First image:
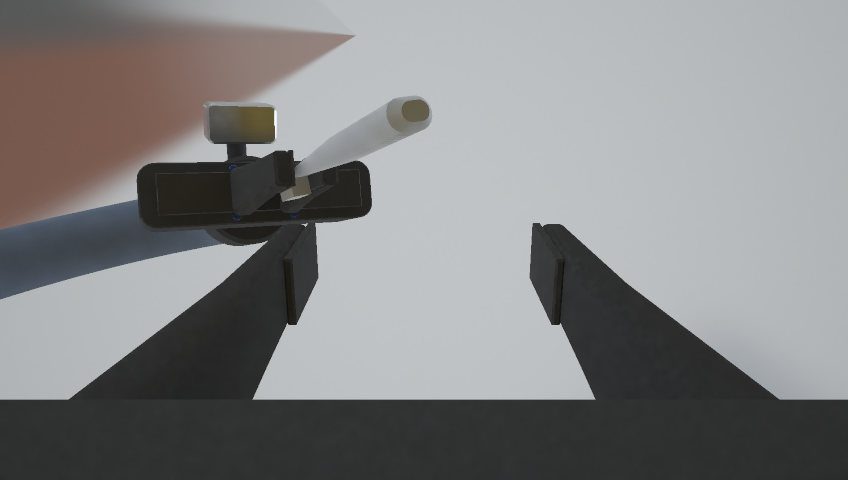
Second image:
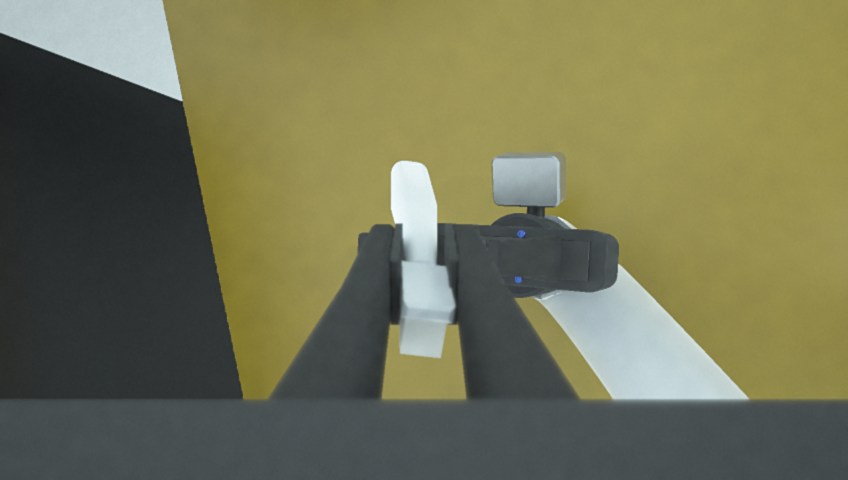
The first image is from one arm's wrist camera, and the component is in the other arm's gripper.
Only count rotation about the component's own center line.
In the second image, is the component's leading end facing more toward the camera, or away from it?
Away
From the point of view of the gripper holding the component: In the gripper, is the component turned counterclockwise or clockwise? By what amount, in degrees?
9 deg clockwise
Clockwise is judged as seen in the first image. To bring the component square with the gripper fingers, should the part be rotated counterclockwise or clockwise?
Clockwise
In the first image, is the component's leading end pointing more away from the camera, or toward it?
Toward
